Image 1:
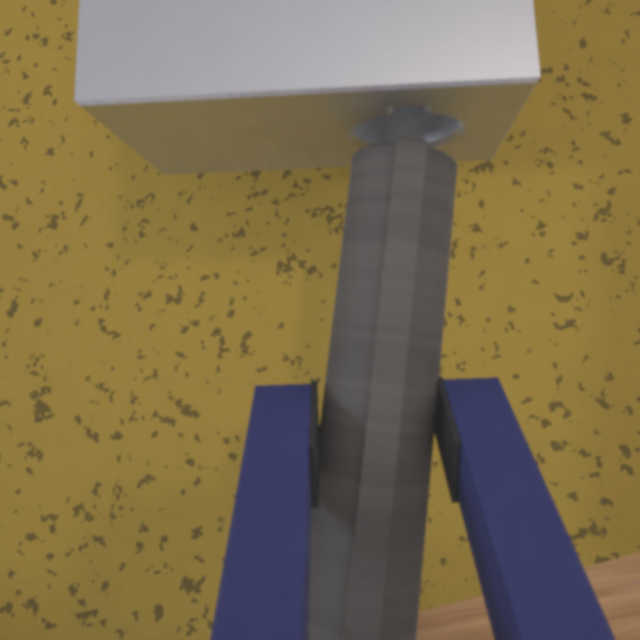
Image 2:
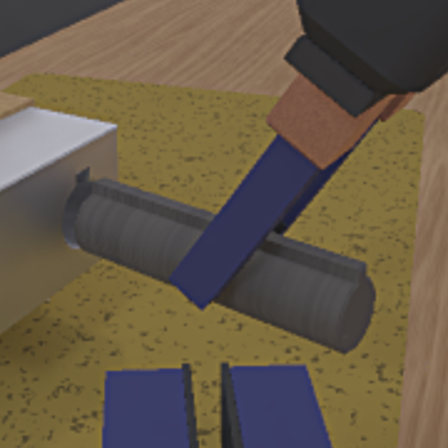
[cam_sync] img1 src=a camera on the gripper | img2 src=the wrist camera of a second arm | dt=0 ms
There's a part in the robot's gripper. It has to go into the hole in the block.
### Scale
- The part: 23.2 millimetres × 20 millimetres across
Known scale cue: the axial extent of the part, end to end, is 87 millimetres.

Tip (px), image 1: (404, 158)
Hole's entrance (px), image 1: (406, 133)
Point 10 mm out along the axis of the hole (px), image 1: (409, 184)
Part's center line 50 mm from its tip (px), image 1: (376, 429)
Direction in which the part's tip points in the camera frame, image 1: [0.12, -0.97, 0.20]
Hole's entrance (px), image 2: (83, 213)
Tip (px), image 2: (95, 219)
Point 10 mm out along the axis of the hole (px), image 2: (111, 220)
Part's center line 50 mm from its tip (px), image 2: (232, 270)
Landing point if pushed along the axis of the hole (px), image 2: (82, 216)
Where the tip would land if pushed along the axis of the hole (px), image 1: (403, 135)
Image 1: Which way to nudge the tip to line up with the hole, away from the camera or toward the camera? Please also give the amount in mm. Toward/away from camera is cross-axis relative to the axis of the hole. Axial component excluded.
Toward, 0.8 mm
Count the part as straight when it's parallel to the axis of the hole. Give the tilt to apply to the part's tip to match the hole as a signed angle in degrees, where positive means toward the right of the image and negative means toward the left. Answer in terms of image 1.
-8.6°
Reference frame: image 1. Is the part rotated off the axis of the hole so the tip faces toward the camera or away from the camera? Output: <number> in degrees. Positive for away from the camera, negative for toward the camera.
1.1
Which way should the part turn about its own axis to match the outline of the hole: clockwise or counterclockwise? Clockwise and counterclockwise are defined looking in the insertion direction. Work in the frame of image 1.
Counterclockwise
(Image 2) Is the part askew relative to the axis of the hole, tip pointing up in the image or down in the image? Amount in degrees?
Up, 3.8°
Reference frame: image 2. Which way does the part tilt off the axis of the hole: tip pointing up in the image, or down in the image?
Up
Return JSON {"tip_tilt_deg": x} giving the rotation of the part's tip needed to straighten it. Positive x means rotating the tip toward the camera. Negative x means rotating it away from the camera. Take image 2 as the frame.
{"tip_tilt_deg": 7.8}
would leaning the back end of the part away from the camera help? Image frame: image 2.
yes
